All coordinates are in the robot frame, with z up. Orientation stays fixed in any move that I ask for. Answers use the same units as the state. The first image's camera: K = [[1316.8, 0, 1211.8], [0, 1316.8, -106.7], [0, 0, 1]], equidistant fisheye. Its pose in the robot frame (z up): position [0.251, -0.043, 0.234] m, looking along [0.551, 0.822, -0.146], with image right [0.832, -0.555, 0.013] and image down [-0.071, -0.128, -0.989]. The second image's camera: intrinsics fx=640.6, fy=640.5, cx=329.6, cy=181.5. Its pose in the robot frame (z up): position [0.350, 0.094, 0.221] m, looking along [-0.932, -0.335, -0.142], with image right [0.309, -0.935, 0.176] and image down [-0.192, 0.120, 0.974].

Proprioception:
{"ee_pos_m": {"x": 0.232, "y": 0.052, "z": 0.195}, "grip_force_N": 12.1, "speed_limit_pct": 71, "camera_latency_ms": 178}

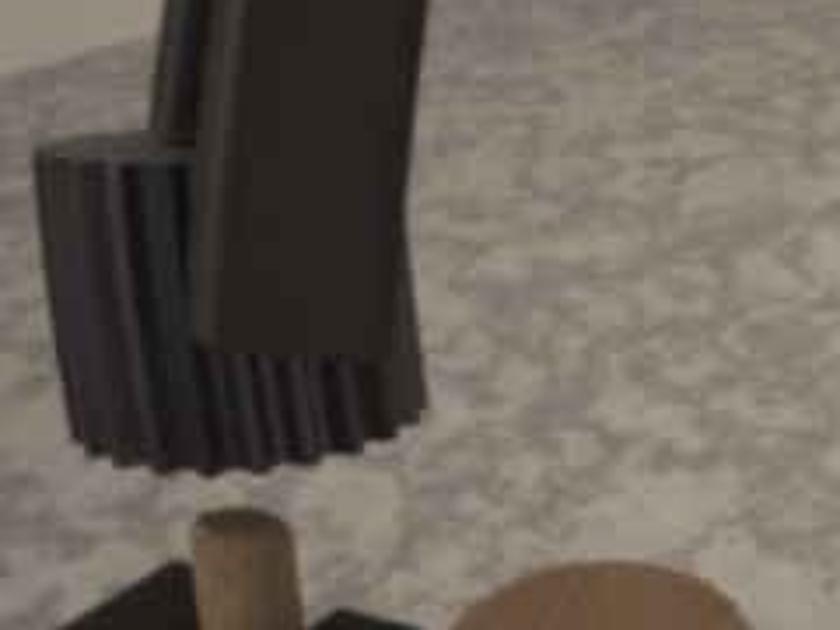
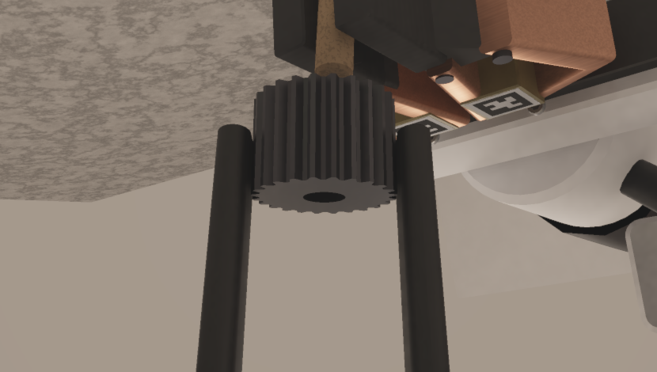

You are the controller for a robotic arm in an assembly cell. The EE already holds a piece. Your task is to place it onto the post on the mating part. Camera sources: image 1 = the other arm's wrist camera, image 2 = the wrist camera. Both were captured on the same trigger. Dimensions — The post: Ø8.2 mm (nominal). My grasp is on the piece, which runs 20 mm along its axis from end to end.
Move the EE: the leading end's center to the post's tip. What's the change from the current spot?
{"x": -0.002, "y": -0.004, "z": -0.006}
